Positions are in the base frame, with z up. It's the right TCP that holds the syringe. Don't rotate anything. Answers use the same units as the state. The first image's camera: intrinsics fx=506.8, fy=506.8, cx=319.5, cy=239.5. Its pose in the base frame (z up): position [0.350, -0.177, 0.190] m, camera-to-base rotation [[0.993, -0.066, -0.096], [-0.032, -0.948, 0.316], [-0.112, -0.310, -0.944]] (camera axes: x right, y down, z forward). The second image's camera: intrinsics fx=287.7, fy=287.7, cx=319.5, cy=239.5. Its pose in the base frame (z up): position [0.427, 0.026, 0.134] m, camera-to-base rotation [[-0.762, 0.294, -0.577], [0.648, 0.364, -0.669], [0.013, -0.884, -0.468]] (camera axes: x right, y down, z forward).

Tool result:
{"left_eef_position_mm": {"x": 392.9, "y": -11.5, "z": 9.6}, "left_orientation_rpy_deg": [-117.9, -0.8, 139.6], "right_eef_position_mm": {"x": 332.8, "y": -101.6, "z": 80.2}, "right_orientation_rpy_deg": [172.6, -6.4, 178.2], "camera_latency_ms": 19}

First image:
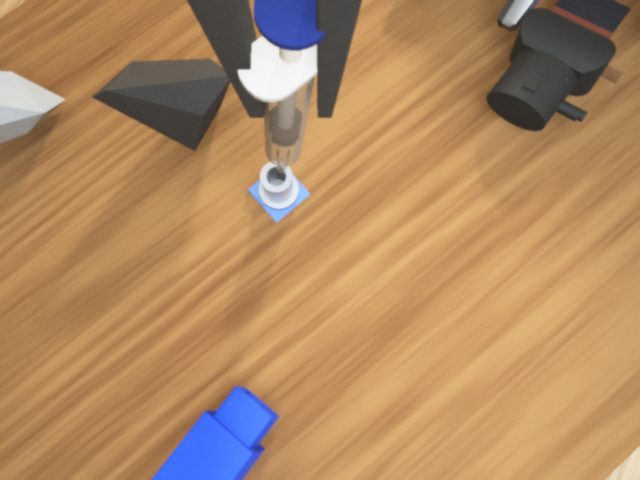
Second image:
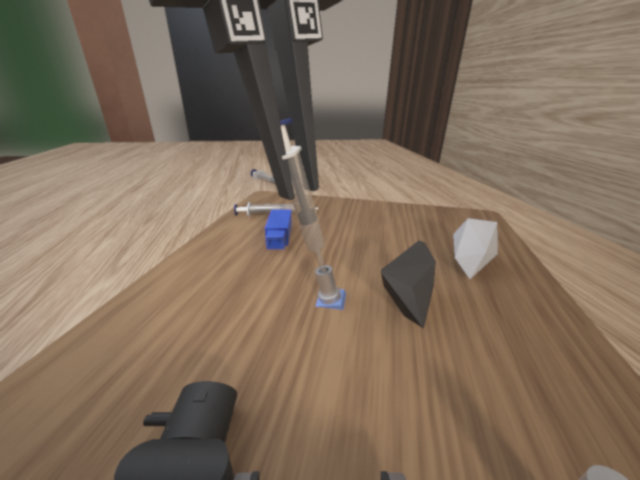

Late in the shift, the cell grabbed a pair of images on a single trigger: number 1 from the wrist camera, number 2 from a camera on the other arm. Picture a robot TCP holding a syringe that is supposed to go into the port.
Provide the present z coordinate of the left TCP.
9.6

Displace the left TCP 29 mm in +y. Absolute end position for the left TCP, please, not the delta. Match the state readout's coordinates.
{"x": 392.9, "y": 17.5, "z": 9.6}
